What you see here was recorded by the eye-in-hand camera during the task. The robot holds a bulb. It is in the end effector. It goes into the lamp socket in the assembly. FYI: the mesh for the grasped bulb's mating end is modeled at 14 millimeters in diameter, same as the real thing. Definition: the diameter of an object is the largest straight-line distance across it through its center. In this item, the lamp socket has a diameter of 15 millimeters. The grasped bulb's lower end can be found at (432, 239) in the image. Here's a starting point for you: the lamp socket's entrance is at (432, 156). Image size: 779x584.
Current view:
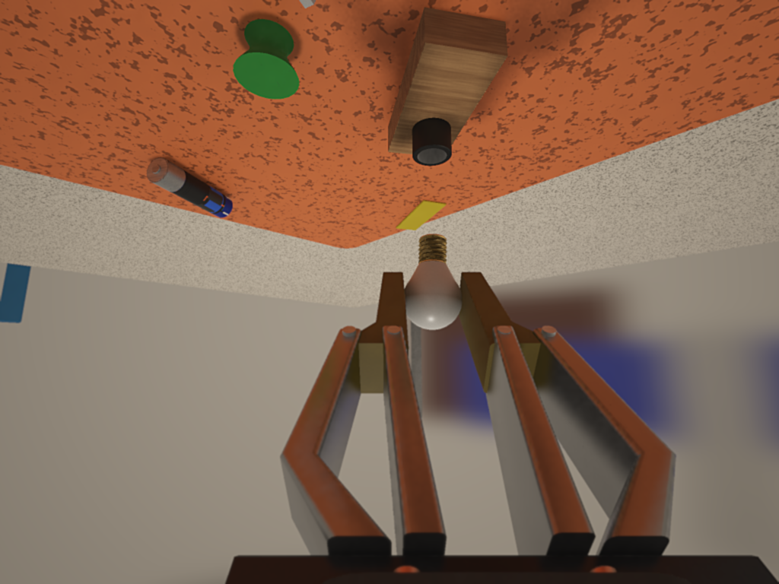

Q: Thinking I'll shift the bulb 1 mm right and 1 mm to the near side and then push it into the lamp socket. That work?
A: No. Swing the bulb's rear end 5° to the far side, pivoting on its leading end. Then make that move, and push it straight in.
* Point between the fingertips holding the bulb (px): (431, 292)
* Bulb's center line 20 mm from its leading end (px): (432, 277)
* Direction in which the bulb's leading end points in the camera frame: [0.04, -0.96, 0.26]
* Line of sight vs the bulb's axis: 67°
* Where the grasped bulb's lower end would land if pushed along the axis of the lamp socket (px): (431, 157)
